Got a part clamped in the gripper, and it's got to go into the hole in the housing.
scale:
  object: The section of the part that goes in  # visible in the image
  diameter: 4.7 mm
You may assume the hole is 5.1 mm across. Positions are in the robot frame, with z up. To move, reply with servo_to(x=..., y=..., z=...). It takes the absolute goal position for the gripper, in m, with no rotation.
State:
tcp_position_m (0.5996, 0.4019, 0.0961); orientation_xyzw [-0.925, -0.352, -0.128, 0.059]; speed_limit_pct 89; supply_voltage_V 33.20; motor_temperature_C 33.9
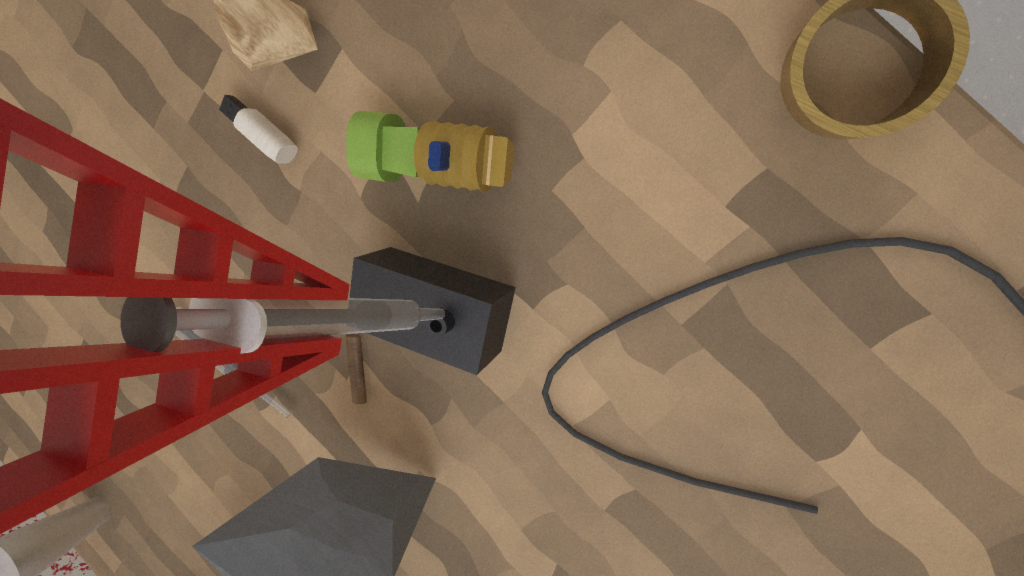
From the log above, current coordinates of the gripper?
(0.5996, 0.4019, 0.0961)

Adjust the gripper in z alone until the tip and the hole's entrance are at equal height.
servo_to(x=0.5996, y=0.4019, z=0.0912)

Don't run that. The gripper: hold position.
servo_to(x=0.5996, y=0.4019, z=0.0961)
